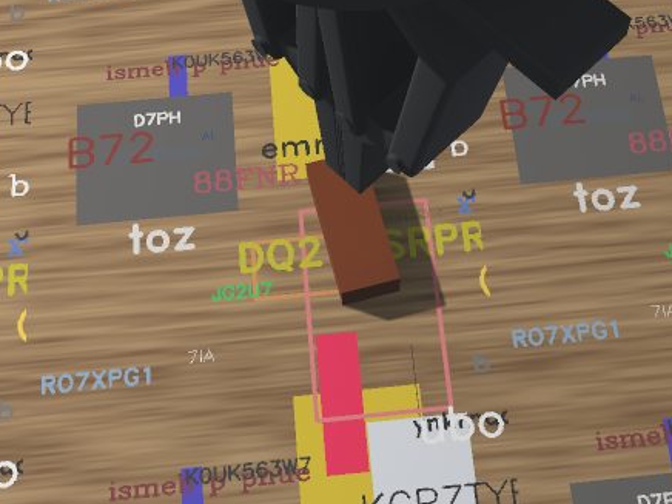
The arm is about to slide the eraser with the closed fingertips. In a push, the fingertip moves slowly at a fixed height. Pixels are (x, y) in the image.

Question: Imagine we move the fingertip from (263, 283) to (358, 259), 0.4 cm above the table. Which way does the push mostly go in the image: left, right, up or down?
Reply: right

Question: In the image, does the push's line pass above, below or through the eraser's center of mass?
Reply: Below it

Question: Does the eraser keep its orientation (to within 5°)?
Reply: No
